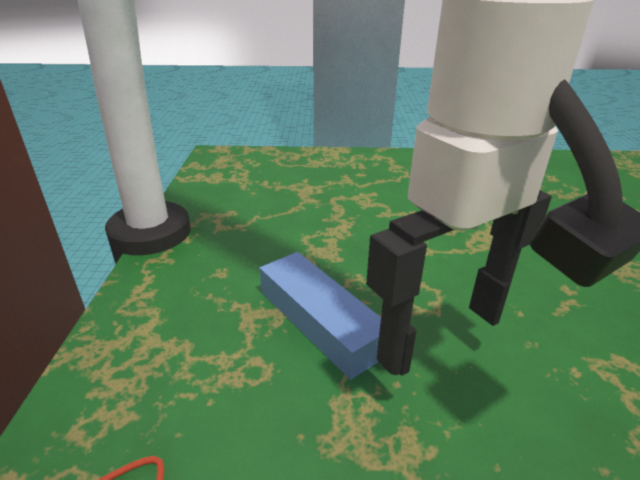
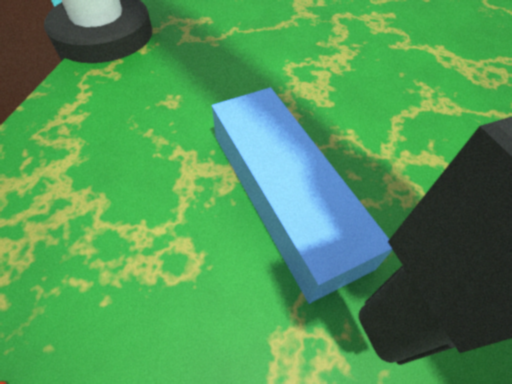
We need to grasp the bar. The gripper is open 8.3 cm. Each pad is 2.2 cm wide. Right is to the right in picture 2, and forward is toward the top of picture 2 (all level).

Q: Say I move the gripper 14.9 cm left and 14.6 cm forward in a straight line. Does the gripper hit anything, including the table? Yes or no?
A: No
